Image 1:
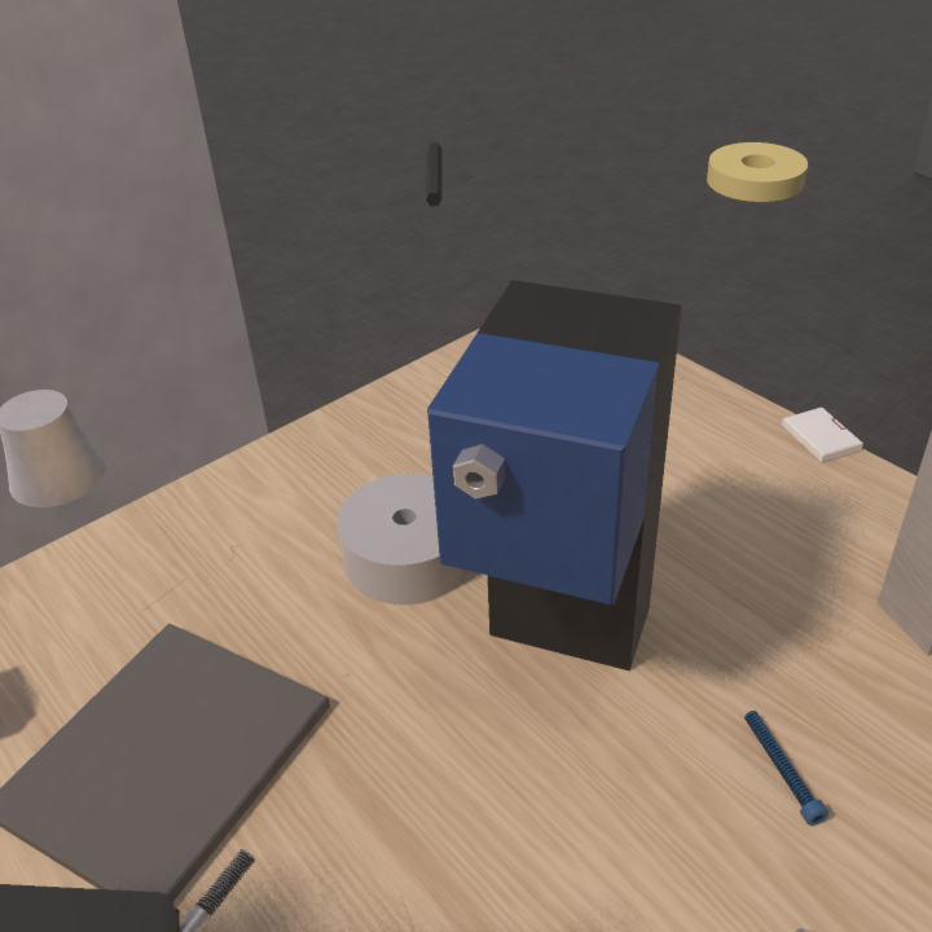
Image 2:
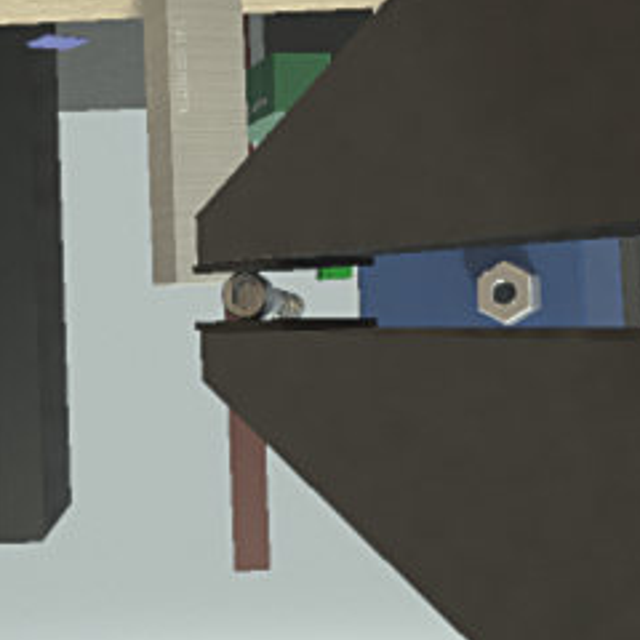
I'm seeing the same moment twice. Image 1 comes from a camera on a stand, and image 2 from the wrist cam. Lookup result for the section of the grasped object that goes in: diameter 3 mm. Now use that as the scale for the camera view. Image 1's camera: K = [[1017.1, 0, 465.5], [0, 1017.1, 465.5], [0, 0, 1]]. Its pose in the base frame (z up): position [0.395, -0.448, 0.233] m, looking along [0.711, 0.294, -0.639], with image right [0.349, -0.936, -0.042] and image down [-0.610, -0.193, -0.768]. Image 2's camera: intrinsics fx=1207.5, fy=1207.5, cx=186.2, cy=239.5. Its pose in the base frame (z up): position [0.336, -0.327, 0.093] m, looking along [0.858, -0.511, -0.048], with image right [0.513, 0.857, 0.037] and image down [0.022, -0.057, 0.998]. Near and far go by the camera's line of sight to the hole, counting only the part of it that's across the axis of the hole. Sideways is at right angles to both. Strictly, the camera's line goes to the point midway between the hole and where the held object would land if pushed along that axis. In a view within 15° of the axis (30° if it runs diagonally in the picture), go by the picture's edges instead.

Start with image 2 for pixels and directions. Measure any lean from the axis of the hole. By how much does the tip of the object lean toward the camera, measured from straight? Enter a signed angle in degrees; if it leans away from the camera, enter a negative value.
-13°
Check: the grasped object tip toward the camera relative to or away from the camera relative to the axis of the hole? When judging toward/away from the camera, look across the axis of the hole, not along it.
Toward
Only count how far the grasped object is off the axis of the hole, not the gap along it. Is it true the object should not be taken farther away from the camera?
No
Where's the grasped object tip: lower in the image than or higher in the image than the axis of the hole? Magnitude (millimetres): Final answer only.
Lower, 0.3 mm
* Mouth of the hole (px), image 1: [474, 480]
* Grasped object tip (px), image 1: [248, 854]
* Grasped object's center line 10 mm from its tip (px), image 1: [201, 913]
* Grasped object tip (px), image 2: [292, 306]
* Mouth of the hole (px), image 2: [503, 292]
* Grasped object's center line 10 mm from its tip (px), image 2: [269, 301]
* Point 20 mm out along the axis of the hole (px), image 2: [467, 294]
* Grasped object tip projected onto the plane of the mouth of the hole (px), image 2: [518, 293]
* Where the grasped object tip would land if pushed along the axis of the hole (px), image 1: [462, 477]
